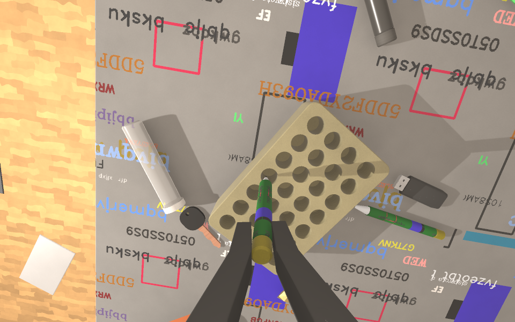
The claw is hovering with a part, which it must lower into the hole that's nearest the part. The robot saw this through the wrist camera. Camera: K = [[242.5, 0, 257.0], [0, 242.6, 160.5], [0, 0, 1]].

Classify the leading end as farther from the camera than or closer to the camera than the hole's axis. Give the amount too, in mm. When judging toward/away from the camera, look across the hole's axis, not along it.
closer, 1 mm
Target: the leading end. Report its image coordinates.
(266, 176)
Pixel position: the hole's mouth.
(269, 176)
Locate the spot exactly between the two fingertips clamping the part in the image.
(261, 231)
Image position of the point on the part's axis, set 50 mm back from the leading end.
(264, 203)
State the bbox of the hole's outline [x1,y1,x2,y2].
[260, 168, 277, 184]
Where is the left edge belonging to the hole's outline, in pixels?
(260, 176)
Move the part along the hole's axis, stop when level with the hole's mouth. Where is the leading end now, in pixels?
(266, 176)
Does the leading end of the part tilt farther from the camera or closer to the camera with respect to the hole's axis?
closer
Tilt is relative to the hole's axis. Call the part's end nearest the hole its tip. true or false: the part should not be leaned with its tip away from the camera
false
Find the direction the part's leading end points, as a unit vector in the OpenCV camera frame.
[0.05, -0.28, 0.96]
